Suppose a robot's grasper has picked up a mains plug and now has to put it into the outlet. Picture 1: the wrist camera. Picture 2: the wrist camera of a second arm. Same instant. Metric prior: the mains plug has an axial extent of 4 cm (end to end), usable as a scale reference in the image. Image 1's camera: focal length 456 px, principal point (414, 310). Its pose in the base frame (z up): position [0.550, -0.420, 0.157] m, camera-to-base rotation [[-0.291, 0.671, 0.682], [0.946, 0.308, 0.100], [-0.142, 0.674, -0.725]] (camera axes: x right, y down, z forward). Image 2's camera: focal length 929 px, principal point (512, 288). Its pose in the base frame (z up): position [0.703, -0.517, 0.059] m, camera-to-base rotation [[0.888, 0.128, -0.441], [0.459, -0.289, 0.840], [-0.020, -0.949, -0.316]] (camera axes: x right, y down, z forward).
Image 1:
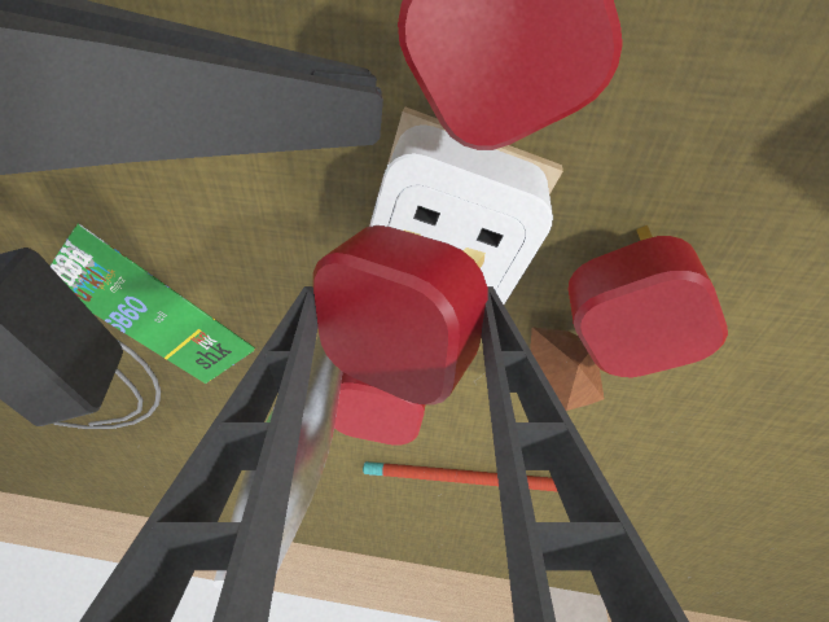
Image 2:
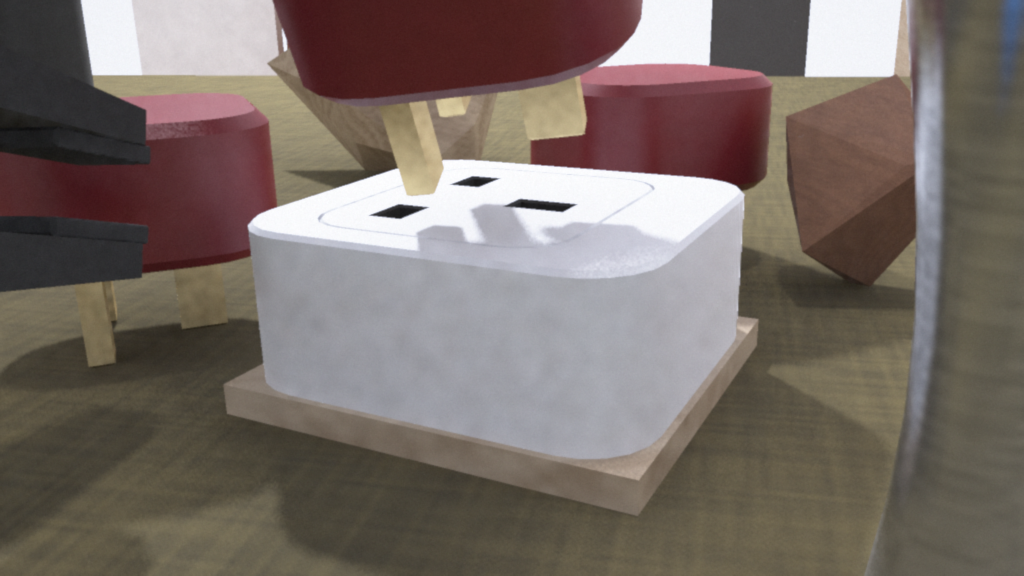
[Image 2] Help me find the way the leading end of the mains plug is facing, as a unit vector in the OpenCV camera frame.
[0.19, 0.78, 0.60]

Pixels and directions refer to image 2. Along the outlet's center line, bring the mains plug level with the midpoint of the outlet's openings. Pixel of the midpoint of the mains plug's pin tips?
(507, 203)

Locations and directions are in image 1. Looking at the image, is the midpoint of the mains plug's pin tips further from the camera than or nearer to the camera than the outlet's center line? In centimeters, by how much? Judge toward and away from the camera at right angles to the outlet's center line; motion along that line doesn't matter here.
0.23 cm further

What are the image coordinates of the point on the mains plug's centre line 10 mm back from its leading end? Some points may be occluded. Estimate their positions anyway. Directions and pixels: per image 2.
(492, 73)

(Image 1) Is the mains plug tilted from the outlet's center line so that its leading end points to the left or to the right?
Right

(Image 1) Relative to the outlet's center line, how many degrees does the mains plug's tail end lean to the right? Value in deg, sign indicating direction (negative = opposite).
-21

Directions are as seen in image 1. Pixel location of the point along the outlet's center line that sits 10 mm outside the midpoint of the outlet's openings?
(445, 266)

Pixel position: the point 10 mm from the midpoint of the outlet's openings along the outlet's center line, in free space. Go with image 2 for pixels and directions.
(493, 133)

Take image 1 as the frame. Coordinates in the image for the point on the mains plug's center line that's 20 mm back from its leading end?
(412, 301)

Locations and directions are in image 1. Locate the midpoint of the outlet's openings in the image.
(448, 249)

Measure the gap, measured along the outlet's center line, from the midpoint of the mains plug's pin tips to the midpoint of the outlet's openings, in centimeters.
0.96

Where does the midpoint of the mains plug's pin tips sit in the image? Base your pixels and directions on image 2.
(506, 137)

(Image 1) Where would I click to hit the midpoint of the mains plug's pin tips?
(441, 271)

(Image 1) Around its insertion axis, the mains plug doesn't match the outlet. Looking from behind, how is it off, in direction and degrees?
Counter-clockwise by 17°

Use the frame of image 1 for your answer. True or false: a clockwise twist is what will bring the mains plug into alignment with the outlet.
True

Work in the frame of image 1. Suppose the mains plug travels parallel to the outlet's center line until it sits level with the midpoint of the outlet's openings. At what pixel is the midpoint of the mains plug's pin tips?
(444, 254)

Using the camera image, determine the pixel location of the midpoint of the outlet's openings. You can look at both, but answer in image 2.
(494, 200)

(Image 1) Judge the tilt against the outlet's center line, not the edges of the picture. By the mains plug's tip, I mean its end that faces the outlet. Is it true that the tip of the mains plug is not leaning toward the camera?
Yes

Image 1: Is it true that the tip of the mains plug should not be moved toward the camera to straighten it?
No
